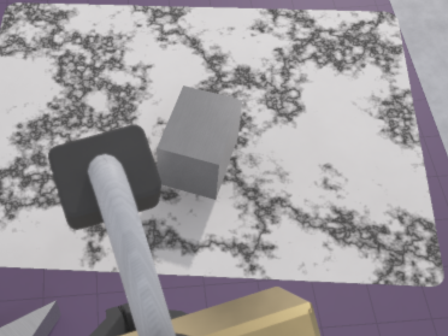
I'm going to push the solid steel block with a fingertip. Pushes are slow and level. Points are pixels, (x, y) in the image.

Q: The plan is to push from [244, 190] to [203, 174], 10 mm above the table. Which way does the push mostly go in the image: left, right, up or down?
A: left

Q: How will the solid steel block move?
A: It slides, and turns clockwise by about 25° (seen from above).
